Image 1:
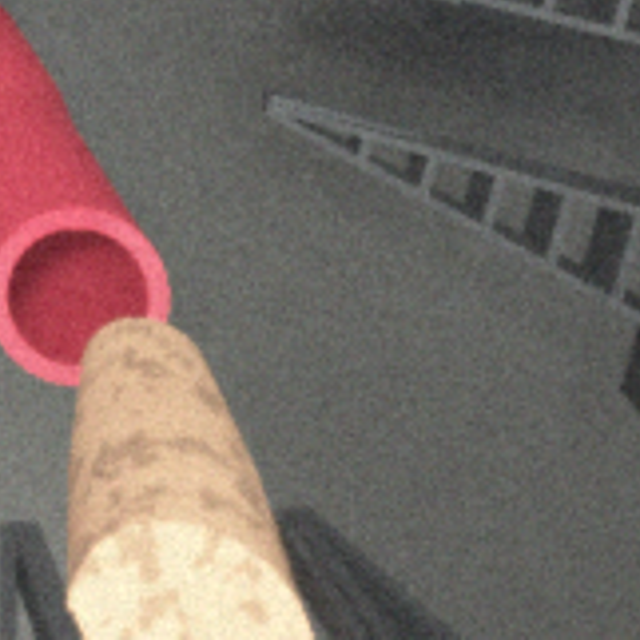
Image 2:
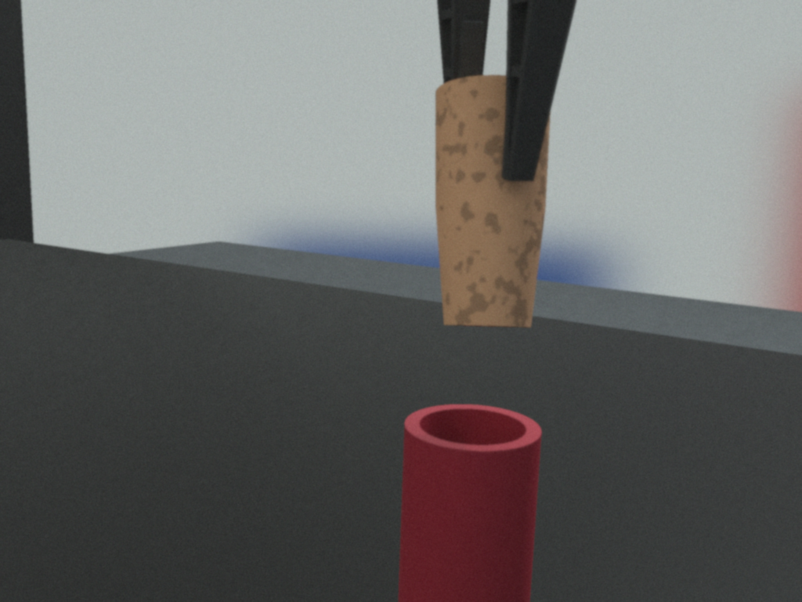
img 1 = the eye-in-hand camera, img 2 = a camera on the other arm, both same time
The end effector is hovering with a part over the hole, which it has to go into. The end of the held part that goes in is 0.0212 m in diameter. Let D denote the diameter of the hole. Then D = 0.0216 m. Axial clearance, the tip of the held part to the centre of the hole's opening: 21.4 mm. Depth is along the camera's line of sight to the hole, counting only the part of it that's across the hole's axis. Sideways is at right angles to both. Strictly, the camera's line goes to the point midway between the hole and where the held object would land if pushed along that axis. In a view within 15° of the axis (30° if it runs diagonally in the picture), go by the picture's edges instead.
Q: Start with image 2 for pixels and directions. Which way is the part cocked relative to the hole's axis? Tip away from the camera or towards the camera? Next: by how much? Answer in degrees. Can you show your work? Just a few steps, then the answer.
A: If it were straight, the part would be seen about 78° from end-on
It's seen about 91° from end-on
Its rear end leans 91 - 78 = 13° away from the camera, so its tip points towards the camera
So: 13 degrees towards

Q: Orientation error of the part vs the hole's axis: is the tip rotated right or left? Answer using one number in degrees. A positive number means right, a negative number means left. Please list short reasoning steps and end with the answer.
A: Tip at (487, 326)
30 mm back along its center line: (491, 171)
If it were straight, that would be at (495, 168)
The difference has a component of 4.3 px left
At about 5.28 px/mm, that's 4.3 / 5.28 = 0.8 mm
Its rear end leans asin(0.8 / 30) = 2° that way, so its tip points right
So: 2

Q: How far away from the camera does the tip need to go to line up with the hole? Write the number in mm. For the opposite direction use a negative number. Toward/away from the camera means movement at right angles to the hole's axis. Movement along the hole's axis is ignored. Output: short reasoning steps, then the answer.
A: Image 2: tip at (487, 326), hole at (472, 425)
Image 1: tip at (146, 380), hole at (77, 297)
Let g be the gap along the axis, d the offset away from image 2's camera, and s the offset to the right in image 2
s ≈ 1.8 mm
In image 2 it looks 19.1 mm out along the axis: 0.94 g + 0.33 d = 19.1
In image 1 it looks 11.9 mm out along the axis: 0.52 g - 0.6 d - 0.61 s = 11.9
Solving: g = 21.4 mm, d = -3.1 mm
So: 3.1
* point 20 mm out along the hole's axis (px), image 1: (116, 378)
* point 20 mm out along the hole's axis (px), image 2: (477, 329)
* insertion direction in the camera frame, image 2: [-0.03, 0.98, 0.19]
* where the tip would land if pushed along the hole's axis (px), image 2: (481, 431)
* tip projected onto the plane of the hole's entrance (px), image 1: (101, 293)

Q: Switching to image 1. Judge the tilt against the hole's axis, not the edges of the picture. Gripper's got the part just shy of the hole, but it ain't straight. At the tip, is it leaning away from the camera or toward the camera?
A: Away

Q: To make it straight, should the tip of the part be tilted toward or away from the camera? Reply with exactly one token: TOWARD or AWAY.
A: TOWARD
